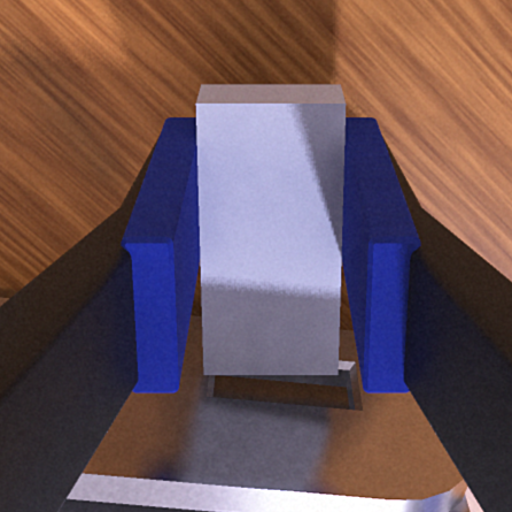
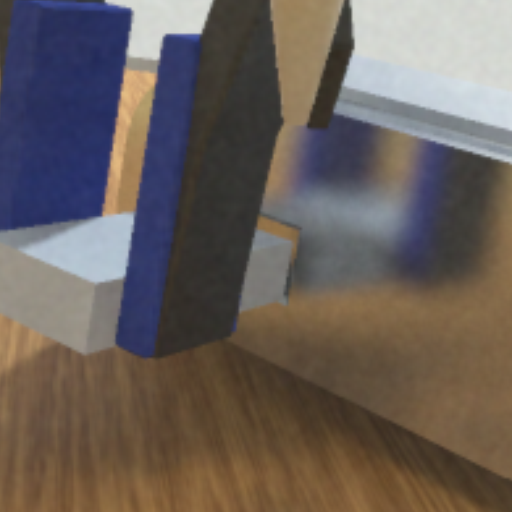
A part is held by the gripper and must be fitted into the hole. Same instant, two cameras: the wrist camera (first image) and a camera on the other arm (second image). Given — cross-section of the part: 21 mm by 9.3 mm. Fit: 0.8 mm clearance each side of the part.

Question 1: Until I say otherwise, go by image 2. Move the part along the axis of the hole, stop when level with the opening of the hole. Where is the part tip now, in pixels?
(248, 248)

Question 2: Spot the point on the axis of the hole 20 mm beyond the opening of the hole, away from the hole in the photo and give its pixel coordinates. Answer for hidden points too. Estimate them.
(146, 255)

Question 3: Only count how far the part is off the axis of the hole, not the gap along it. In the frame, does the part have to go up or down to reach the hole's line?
It has to go up in the frame.

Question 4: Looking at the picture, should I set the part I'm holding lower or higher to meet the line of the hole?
higher

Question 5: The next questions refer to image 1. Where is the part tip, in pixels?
(270, 357)

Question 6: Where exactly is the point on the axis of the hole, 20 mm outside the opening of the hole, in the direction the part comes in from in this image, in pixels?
(298, 268)

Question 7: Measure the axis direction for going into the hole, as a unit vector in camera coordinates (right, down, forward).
[-0.11, 0.95, 0.30]

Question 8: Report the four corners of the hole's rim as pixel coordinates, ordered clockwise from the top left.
(217, 352), (350, 365), (356, 406), (213, 393)

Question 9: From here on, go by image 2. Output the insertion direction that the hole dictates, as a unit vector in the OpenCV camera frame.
[0.72, 0.00, 0.70]

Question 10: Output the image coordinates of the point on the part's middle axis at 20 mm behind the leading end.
(151, 267)

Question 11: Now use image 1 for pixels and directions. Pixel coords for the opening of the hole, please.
(284, 378)

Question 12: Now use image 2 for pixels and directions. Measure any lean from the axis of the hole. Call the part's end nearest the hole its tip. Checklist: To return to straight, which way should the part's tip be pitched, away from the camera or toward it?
The tip should be pitched 6° toward the camera.

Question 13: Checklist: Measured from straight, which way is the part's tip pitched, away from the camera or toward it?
The tip is pitched 6° away from the camera.

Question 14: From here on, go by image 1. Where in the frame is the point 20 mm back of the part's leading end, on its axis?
(270, 245)

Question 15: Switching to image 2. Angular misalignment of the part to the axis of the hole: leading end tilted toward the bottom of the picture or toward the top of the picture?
Up

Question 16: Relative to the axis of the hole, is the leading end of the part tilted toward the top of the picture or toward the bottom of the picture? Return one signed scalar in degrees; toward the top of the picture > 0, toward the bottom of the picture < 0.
2

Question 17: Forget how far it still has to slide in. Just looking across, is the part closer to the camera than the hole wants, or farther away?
closer

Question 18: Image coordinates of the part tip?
(232, 250)

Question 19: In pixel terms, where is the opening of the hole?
(236, 243)

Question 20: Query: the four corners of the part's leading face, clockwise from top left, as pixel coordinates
(185, 204), (293, 241), (282, 299), (176, 258)

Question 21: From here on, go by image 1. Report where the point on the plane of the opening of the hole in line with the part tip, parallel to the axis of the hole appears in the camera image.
(268, 376)

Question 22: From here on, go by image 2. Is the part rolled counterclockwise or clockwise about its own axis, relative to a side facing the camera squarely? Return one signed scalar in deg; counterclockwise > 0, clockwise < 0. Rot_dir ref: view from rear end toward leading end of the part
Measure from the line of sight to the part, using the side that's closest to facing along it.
-27
